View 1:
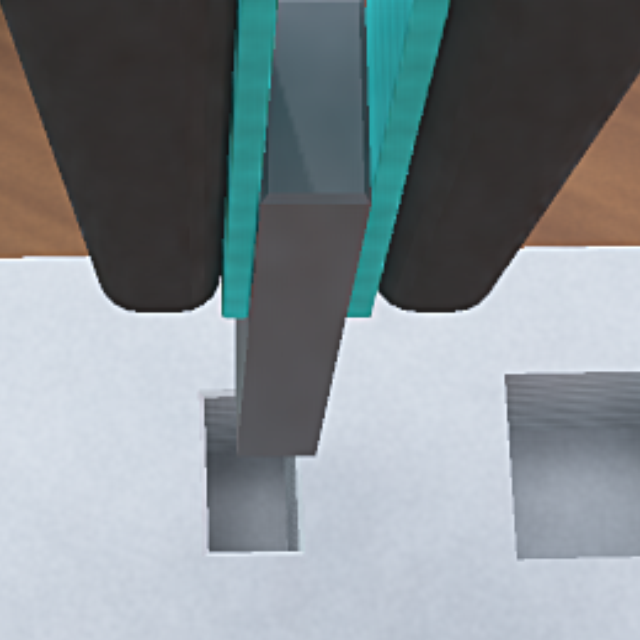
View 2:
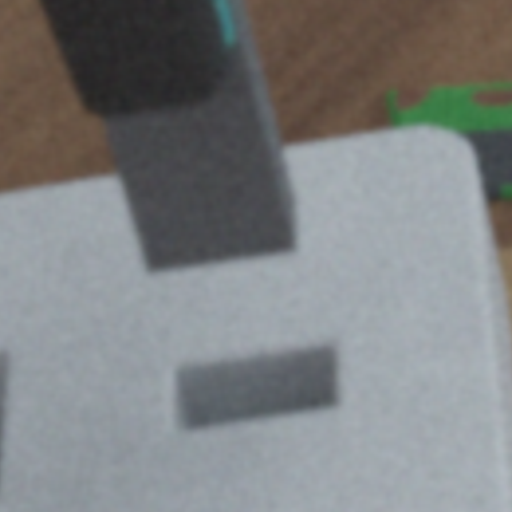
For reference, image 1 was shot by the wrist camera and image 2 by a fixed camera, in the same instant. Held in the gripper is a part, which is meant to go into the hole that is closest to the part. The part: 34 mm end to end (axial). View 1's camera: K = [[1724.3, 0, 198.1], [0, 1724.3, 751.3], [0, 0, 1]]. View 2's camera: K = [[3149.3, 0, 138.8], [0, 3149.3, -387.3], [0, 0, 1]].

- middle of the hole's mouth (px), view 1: (251, 471)
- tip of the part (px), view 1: (274, 381)
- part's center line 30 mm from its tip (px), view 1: (307, 142)
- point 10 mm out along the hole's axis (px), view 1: (257, 421)
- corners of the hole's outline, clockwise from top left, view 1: (204, 395), (293, 393), (299, 549), (208, 551)
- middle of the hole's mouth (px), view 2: (253, 383)
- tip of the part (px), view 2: (223, 241)
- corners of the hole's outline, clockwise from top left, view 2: (172, 364), (334, 339), (336, 403), (171, 429)
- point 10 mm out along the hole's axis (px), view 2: (225, 283)
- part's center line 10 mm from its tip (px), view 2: (193, 134)
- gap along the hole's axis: 15 mm
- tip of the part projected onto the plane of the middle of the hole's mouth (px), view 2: (265, 390)
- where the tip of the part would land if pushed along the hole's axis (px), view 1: (263, 459)
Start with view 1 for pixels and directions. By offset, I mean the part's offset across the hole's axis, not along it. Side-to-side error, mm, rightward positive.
1 mm
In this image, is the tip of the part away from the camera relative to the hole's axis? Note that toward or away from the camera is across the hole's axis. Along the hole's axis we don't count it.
yes
